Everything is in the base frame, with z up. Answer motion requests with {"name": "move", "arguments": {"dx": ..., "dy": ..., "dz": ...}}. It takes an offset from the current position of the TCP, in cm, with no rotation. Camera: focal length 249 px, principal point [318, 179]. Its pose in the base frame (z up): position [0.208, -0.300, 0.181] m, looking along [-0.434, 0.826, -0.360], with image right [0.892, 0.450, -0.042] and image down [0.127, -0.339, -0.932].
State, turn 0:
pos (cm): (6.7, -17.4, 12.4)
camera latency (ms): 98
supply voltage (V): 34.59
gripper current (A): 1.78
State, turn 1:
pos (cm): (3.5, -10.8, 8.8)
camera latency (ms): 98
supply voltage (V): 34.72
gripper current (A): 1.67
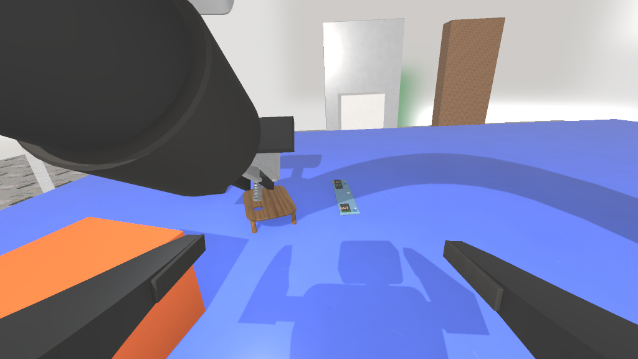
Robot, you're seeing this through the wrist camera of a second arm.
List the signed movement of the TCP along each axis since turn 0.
(-3.2, 6.6, -3.6)
